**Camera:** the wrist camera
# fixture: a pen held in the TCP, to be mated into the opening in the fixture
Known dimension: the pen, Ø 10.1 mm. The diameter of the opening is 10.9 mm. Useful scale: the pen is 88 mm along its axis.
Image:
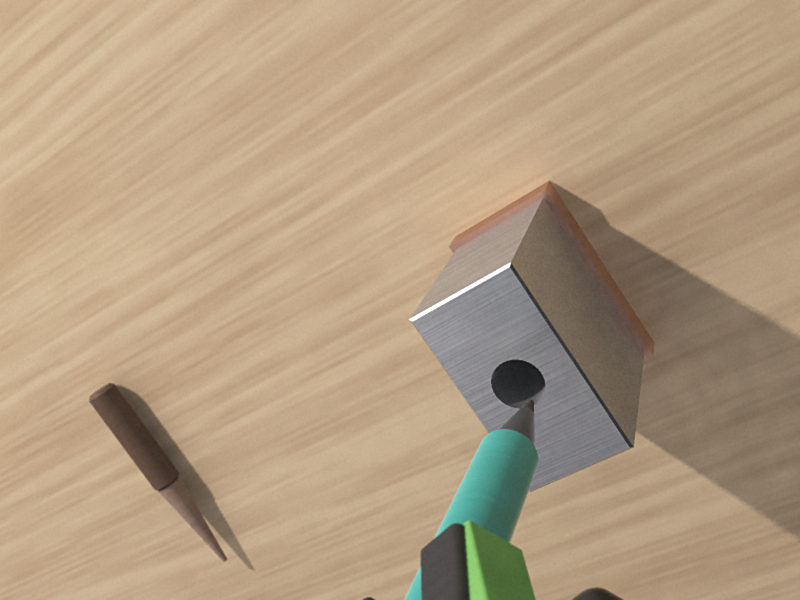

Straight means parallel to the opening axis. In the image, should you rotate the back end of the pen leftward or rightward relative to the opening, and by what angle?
Rightward, 2°
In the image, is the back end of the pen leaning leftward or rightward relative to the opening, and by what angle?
Leftward, 2°
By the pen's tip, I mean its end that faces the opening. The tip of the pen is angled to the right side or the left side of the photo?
It is angled to the right side.
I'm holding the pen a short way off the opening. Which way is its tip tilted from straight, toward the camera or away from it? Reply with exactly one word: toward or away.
away
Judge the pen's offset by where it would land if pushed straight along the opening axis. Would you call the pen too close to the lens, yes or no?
Yes
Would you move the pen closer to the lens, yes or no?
No
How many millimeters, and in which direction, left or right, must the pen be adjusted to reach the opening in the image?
3.5 mm, left
